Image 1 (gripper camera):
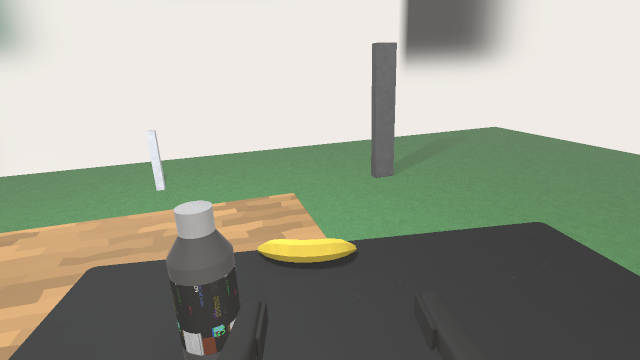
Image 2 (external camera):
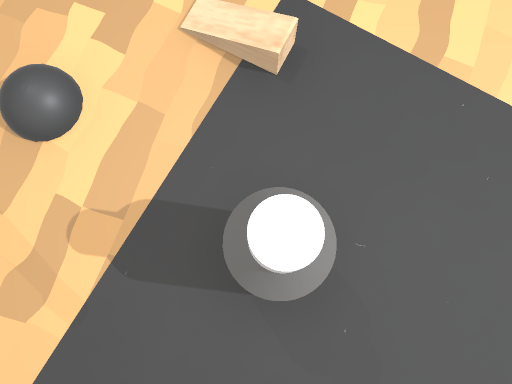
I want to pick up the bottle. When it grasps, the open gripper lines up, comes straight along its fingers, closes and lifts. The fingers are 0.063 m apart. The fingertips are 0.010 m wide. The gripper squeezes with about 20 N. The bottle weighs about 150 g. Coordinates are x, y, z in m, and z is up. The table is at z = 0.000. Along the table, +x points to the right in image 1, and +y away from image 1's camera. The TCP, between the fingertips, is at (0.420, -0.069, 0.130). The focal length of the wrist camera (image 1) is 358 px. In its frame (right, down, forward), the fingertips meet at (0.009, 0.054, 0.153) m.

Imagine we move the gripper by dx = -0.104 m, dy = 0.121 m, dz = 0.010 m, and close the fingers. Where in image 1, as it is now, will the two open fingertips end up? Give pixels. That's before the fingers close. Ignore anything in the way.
(148, 197) and (234, 193)

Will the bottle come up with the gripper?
No.

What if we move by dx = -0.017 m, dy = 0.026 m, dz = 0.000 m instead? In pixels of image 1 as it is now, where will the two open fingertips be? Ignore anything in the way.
(240, 278) and (367, 271)

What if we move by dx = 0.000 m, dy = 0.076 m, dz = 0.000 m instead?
(284, 232) and (384, 227)
